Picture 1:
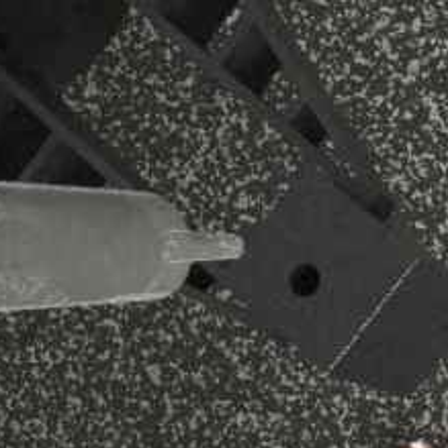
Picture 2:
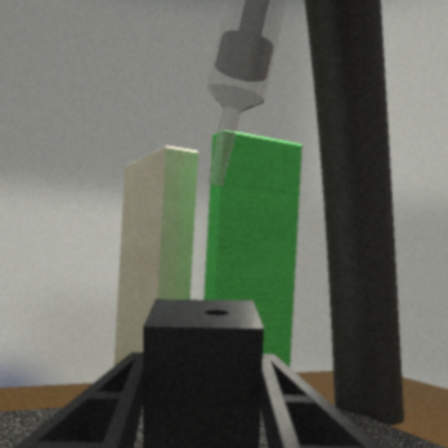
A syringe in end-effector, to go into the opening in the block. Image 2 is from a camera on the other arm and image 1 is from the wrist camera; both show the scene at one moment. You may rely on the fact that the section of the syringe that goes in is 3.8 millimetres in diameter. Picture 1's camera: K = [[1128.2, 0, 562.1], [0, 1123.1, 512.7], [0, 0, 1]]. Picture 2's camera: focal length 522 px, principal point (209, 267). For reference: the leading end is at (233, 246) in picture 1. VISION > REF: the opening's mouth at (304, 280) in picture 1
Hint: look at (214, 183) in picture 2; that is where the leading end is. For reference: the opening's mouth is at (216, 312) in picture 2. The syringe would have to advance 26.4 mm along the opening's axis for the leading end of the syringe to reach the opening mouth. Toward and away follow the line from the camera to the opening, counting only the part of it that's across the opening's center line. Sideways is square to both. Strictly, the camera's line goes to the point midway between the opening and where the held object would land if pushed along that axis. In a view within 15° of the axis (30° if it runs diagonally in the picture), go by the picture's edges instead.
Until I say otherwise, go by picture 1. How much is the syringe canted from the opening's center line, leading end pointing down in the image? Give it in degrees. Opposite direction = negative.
-13.1
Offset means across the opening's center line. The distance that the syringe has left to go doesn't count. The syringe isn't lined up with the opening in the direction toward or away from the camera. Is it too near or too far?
Too near
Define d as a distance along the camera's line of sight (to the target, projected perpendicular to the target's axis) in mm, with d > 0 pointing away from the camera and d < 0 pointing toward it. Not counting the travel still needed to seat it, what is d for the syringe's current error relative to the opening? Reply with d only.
-2.9
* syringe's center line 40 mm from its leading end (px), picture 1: (4, 246)
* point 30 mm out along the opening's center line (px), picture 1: (199, 232)
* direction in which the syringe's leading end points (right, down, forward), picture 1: [0.27, -0.22, 0.94]
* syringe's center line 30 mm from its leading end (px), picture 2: (248, 38)
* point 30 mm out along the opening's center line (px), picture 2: (220, 165)
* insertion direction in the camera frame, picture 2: [-0.02, 0.99, 0.16]
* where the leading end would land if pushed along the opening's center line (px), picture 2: (212, 309)
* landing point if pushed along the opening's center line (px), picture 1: (321, 286)
